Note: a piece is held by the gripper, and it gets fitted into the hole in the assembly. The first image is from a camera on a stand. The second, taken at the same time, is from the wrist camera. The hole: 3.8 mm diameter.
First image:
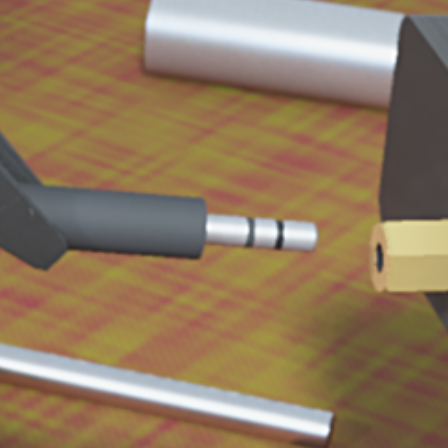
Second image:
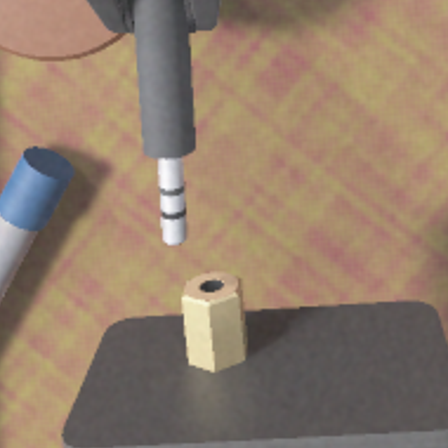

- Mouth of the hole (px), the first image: (379, 258)
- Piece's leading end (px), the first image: (315, 238)
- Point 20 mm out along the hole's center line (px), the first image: (218, 262)
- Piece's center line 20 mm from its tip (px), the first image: (149, 225)
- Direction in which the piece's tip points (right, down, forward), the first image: [0.96, 0.08, 0.25]
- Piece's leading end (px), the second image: (175, 240)
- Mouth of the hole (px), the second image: (211, 286)
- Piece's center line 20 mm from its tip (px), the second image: (167, 107)
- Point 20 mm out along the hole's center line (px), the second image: (198, 155)
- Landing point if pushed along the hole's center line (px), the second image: (182, 304)
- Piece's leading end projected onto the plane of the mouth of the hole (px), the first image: (392, 236)
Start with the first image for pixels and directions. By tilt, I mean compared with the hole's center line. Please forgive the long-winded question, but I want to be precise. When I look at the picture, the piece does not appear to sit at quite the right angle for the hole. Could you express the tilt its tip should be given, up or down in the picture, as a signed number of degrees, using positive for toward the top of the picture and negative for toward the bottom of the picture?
+6°
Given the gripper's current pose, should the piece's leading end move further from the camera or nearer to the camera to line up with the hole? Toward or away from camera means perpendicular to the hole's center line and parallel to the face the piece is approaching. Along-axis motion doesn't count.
Further
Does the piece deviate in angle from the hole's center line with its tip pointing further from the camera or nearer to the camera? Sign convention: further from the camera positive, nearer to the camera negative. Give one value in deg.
-1
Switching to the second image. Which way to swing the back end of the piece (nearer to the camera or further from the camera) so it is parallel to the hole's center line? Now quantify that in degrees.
5 degrees further
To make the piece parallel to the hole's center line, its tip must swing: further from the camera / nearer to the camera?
Nearer
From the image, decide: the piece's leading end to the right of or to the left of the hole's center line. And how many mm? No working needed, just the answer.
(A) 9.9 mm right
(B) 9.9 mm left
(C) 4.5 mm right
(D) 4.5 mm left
D
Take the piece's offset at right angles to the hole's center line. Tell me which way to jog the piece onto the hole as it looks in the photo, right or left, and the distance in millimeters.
Right, 4.5 millimeters
